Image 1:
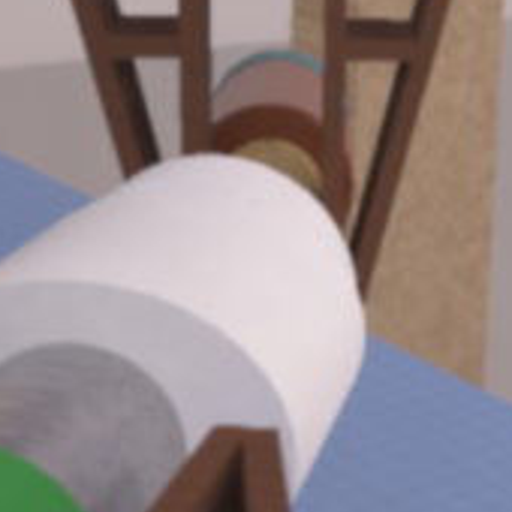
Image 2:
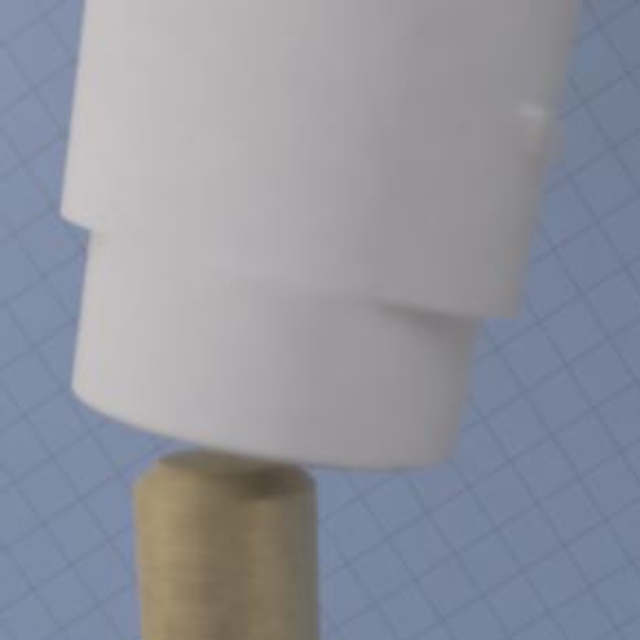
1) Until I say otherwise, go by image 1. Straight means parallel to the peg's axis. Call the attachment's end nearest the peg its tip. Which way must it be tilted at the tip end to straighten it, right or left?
left

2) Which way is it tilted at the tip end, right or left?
right

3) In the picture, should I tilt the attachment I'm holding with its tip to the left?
Yes

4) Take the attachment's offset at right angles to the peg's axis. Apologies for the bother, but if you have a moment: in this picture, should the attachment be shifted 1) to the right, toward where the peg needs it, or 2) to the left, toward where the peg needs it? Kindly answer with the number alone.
1
